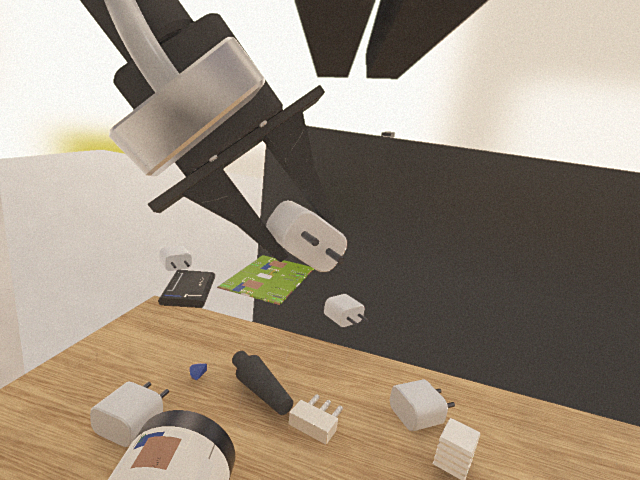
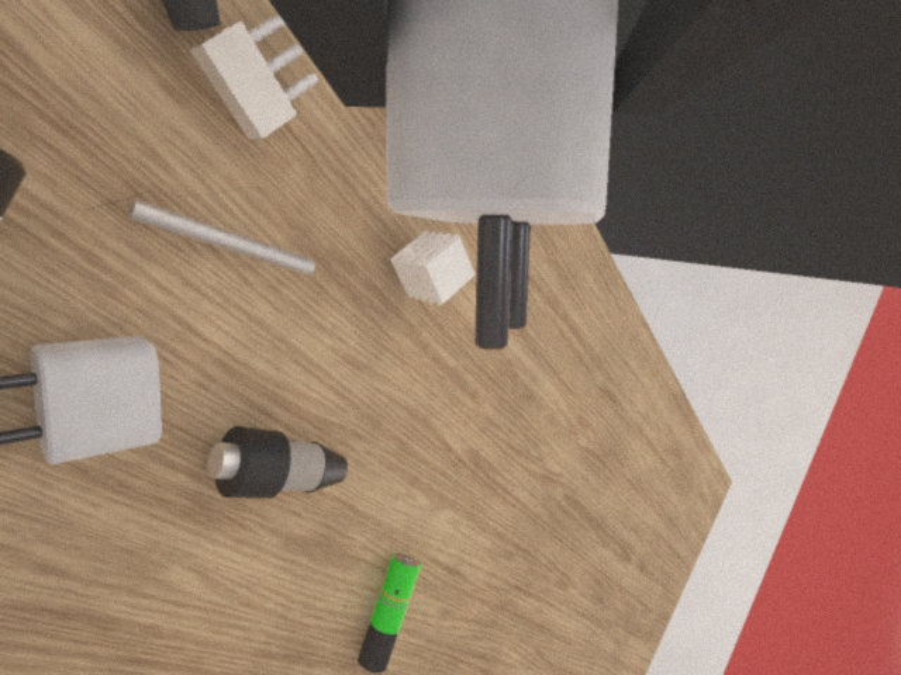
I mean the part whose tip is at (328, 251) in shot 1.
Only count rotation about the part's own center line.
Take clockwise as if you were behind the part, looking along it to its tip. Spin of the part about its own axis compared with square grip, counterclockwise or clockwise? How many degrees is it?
19° clockwise
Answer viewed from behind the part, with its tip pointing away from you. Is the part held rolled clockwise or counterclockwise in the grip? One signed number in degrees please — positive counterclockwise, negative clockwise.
-19
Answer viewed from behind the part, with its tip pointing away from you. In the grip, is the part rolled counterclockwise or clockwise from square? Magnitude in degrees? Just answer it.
19° clockwise
